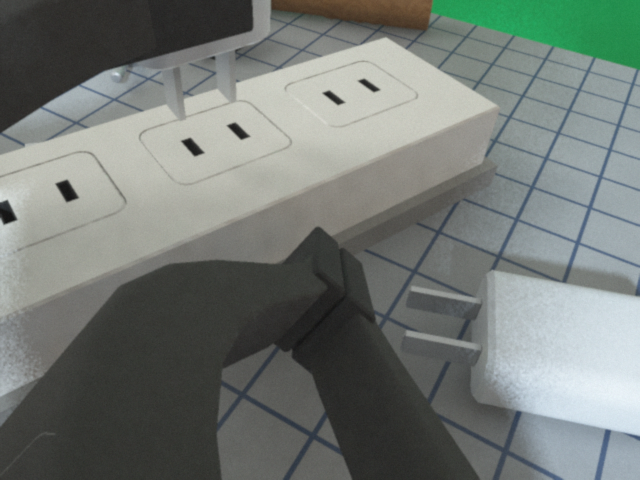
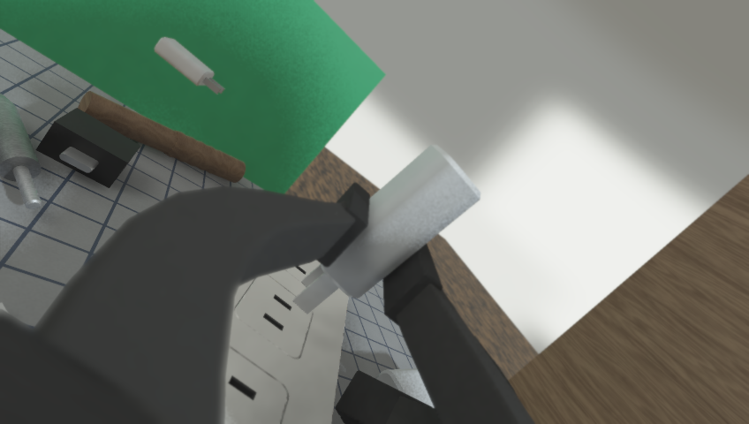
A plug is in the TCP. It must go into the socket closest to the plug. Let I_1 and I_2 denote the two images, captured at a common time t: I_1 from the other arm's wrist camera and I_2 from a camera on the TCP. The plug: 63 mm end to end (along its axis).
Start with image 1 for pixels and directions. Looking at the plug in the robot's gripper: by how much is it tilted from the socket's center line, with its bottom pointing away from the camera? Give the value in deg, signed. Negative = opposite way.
6
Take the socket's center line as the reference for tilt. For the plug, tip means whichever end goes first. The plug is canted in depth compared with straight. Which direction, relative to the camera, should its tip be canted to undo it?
Toward the camera
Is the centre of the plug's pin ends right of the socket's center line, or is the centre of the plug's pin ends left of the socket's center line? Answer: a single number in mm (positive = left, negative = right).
2.2
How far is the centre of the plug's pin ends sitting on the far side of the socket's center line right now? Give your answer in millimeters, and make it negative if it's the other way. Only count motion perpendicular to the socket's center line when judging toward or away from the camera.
-3.4
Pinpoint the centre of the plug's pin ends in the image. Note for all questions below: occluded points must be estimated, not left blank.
(202, 104)
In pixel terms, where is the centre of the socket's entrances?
(215, 138)
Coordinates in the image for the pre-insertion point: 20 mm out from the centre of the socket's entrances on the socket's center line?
(207, 63)
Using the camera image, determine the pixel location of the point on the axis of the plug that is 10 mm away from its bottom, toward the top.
(198, 66)
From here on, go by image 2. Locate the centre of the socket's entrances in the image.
(278, 311)
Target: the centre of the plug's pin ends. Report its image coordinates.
(303, 296)
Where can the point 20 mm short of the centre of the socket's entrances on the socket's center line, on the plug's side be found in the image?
(316, 270)
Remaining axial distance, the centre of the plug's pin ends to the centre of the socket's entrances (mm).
11.8 mm
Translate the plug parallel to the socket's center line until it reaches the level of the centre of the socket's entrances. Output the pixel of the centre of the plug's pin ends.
(281, 321)
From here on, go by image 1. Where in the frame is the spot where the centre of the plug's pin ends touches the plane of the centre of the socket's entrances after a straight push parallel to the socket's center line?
(207, 147)
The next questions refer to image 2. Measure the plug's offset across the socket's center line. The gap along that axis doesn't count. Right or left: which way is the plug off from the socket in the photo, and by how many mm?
Right, 2.8 mm
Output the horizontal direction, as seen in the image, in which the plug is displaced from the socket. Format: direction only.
right
